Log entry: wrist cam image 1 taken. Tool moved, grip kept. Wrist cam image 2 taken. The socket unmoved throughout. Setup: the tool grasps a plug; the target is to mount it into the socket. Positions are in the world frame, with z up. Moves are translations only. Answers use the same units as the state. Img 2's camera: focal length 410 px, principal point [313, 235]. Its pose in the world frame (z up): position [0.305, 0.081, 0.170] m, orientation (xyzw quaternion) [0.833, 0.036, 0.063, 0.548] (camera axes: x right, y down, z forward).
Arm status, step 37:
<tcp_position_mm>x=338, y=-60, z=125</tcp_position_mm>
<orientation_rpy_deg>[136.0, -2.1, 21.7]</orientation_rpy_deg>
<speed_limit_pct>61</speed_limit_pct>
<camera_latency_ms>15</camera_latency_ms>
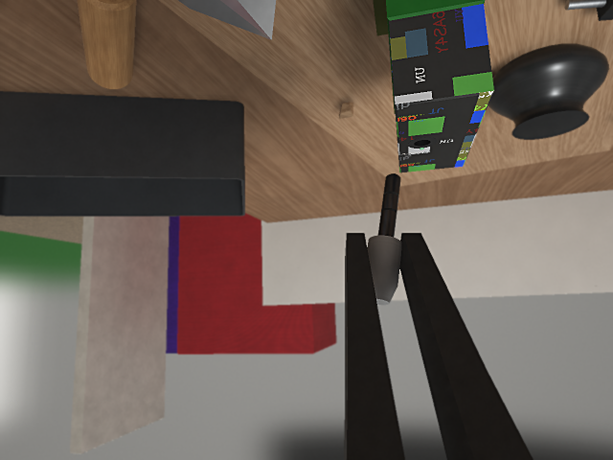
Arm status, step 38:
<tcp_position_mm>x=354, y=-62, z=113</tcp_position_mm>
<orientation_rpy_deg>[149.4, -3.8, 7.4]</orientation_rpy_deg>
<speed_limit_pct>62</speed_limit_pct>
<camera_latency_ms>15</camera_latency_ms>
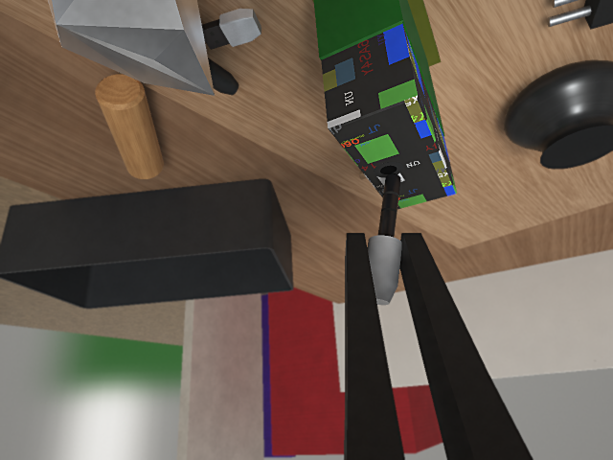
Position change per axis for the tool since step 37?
x=16, y=-2, z=-12

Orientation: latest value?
[149.4, -3.8, 7.4]

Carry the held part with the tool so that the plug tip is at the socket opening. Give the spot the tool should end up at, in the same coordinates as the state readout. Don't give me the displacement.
x=352, y=-62, z=110
